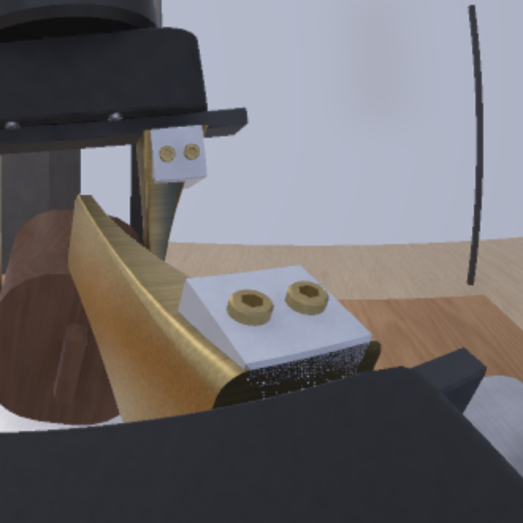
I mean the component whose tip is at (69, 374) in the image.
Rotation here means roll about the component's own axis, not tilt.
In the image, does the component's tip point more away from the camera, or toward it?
toward
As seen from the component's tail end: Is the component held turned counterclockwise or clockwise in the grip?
counterclockwise
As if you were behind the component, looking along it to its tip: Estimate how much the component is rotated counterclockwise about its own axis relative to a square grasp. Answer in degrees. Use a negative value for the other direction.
11
